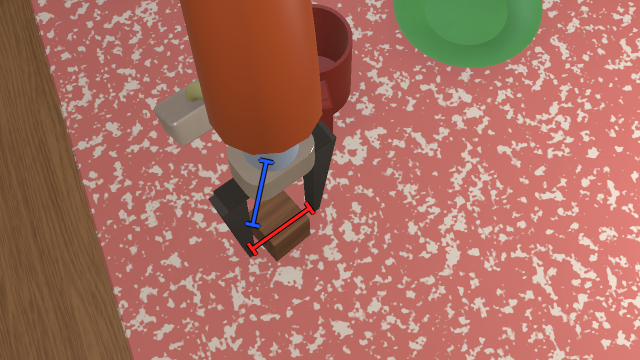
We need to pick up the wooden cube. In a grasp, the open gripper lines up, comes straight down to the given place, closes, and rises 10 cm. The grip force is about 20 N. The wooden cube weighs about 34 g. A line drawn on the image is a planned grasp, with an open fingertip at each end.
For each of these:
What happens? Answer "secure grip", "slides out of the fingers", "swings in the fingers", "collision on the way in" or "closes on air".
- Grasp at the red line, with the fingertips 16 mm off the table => secure grip
